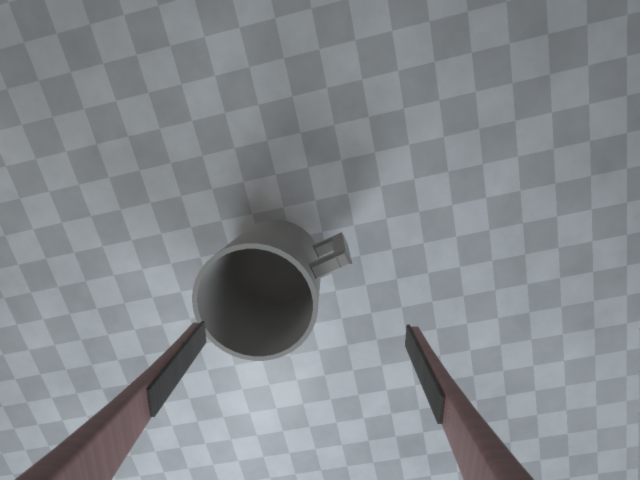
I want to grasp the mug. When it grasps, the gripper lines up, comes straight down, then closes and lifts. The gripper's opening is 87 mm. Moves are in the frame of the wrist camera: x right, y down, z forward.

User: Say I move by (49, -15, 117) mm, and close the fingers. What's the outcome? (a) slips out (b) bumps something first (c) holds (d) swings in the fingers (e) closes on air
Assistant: b

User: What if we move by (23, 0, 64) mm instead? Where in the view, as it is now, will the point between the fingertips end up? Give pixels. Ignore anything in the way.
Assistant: (345, 303)

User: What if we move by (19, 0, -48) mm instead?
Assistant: (364, 383)

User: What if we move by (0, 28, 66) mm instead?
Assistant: (309, 347)

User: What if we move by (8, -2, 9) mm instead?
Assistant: (323, 323)

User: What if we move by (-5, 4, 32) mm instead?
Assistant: (299, 322)

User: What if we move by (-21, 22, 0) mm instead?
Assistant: (256, 384)

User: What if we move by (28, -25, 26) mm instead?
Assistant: (361, 271)

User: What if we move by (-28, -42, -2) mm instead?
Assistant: (239, 236)
